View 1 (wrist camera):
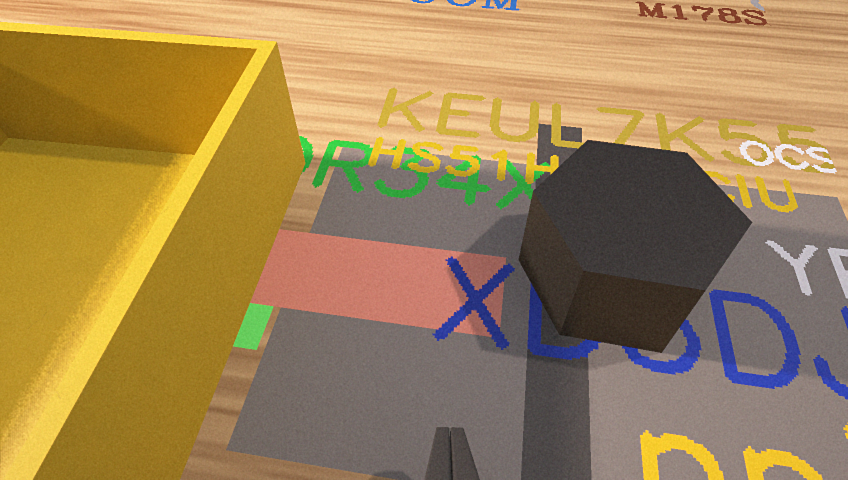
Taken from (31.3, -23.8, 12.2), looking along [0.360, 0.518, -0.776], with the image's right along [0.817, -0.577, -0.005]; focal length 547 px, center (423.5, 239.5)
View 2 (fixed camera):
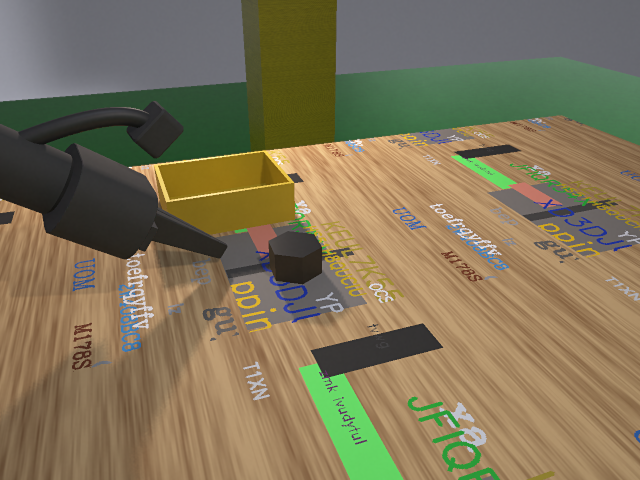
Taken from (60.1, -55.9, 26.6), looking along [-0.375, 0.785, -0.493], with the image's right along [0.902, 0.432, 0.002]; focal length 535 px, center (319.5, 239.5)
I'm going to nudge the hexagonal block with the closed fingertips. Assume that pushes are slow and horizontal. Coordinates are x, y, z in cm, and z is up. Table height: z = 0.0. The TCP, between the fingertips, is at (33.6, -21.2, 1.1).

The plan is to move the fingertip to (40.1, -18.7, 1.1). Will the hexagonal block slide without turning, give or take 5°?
No
